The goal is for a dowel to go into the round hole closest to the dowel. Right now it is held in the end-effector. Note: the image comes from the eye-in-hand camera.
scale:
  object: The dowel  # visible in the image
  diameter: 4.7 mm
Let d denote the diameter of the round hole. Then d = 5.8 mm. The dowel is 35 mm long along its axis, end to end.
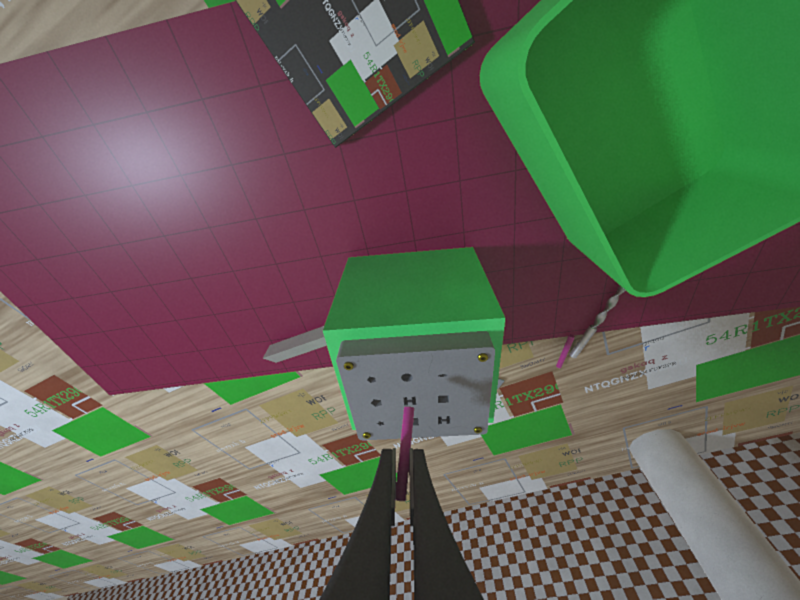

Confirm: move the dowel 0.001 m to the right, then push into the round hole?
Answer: Not yet. That move goes the wrong way. Tilt the dowel's back end 7 deg to the right and 31 deg nearer to the camera, pivoting on its tip. Shift the dowel 0.001 m to the left. Then slide it straight in.
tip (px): [409, 407]
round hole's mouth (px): [406, 377]
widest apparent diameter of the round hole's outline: 12 px
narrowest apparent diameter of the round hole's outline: 8 px
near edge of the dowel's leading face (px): [408, 406]
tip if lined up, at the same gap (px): [407, 406]
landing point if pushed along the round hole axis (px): [408, 378]
